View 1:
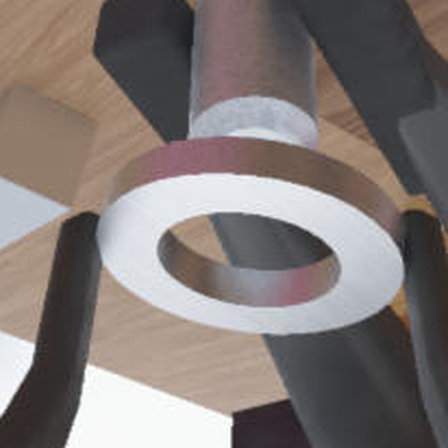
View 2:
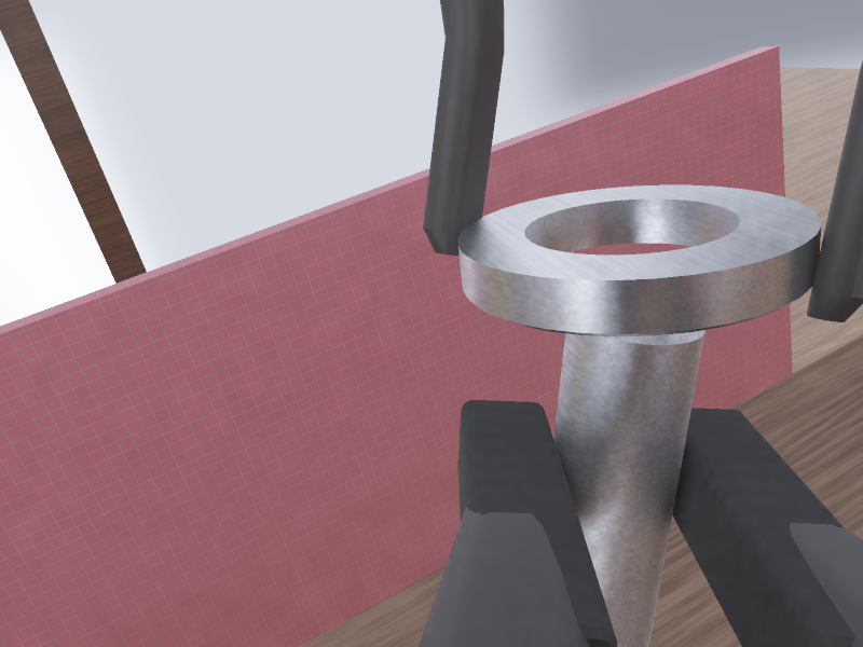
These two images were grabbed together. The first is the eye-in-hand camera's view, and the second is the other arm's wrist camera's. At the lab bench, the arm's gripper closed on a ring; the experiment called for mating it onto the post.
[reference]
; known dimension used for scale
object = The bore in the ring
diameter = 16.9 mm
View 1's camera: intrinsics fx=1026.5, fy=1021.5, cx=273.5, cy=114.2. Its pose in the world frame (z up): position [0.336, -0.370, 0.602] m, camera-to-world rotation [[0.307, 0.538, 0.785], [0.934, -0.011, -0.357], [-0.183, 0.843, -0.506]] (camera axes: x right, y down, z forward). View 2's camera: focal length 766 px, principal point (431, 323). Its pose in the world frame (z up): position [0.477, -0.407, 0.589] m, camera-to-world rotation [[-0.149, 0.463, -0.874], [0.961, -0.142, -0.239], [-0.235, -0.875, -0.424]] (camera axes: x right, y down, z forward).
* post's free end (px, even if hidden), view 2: (638, 299)
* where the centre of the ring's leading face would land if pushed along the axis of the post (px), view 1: (253, 193)
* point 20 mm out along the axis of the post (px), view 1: (255, 348)

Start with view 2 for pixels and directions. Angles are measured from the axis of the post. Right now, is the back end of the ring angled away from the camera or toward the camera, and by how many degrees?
Toward the camera, 4 degrees

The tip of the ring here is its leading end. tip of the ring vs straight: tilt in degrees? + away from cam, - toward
+4°
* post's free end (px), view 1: (254, 158)
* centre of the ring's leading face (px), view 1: (254, 224)
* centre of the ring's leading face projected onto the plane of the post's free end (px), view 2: (623, 315)
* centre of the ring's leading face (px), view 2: (629, 272)
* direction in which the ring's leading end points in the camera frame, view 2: [0.12, 0.93, 0.36]

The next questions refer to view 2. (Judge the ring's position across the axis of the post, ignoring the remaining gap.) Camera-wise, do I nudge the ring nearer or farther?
farther

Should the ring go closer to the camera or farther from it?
Farther
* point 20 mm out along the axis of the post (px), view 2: (671, 67)

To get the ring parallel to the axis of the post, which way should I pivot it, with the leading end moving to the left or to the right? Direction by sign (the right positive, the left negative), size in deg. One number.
-8

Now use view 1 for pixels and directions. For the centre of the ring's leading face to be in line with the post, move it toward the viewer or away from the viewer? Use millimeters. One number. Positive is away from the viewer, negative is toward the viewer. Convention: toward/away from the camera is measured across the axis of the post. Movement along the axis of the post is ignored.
-5.1

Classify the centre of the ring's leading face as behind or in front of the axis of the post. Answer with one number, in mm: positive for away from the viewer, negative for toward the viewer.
+5.1
